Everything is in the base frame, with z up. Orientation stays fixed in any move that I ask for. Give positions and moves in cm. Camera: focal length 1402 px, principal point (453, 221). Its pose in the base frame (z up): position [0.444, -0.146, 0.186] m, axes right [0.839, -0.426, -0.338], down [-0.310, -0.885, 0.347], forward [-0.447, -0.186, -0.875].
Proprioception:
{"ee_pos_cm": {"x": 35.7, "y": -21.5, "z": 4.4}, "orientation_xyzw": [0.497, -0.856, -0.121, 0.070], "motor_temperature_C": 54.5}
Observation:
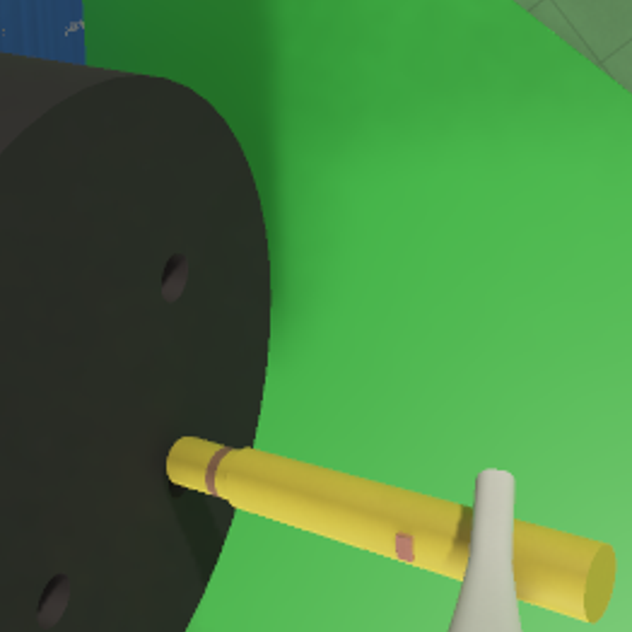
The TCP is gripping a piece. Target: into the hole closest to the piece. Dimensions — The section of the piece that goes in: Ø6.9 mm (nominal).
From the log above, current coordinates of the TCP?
{"x": 35.7, "y": -21.5, "z": 4.4}
